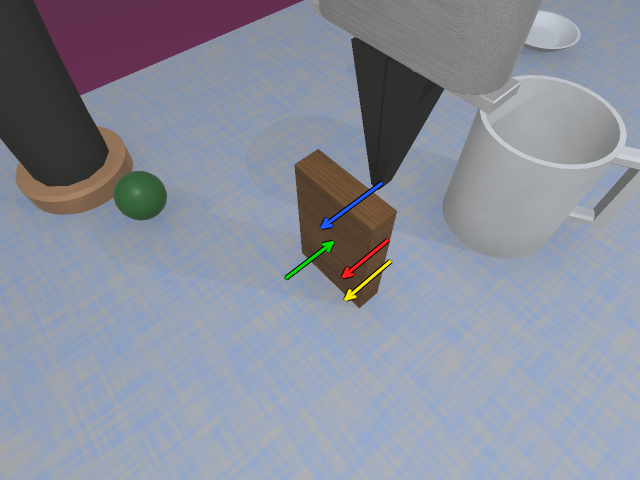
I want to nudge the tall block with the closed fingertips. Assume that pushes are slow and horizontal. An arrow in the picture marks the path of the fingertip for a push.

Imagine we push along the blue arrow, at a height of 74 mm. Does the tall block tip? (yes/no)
yes
